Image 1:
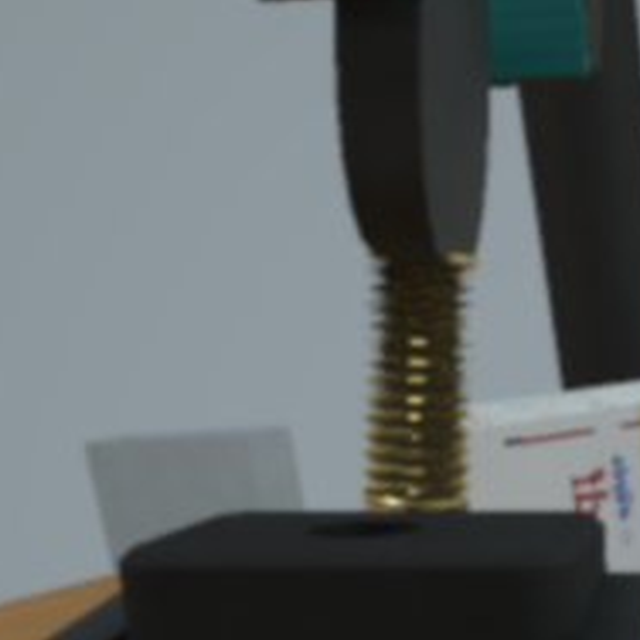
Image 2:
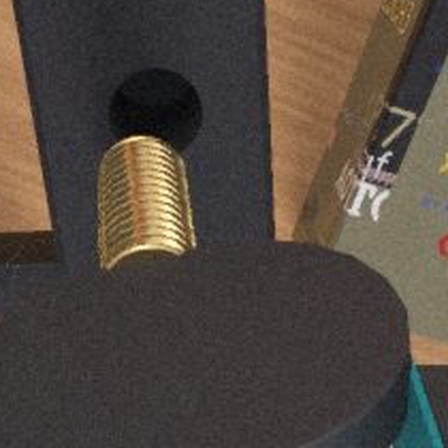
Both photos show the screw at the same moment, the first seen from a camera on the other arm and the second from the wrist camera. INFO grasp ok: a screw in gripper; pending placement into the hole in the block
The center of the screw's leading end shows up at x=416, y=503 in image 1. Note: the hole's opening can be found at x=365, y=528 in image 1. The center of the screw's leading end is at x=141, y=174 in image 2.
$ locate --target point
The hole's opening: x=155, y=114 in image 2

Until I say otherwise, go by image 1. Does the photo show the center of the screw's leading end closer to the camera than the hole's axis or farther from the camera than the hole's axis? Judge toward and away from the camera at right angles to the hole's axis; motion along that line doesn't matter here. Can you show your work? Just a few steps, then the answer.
Image 1: tip at x=416, y=503, hole at x=365, y=528
Image 2: tip at x=141, y=174, hole at x=155, y=114
Let g be the gap along the axis, d the offset away from image 1's camera, and s the offset to the right in image 1
s ≈ 4.7 mm
In image 1 it looks 2.1 mm out along the axis: 0.99 g + 0.15 d = 2.1
In image 2 it looks -1.9 mm across the axis (right is positive): 0.94 d + 0.34 s = -1.9
Solving: g = 2.7 mm, d = -3.7 mm
Answer: Closer

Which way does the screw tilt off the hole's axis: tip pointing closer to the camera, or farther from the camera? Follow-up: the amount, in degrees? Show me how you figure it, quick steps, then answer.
If it were straight, the screw would be seen about 82° from end-on
It's seen about 82° from end-on
Its back end leans 82 - 82 = 0°
Answer: 0°

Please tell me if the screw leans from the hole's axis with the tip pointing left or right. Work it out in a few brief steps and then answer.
Tip at x=416, y=503
30 mm back along its center line: x=424, y=161
If it were straight, that would be at x=394, y=158
The difference has a component of 30.0 px right
At about 11.95 px/mm, that's 30.0 / 11.95 = 2.5 mm
Its back end leans asin(2.5 / 30) = 5° that way, so its tip points left
Answer: Left
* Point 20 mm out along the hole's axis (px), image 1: x=349, y=309
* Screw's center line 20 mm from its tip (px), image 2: x=149, y=275
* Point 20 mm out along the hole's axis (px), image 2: x=159, y=194
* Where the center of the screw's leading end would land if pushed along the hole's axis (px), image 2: x=141, y=164
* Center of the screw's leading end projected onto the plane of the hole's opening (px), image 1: x=418, y=532

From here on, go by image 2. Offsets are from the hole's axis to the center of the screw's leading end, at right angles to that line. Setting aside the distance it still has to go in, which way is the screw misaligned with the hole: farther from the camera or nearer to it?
Farther
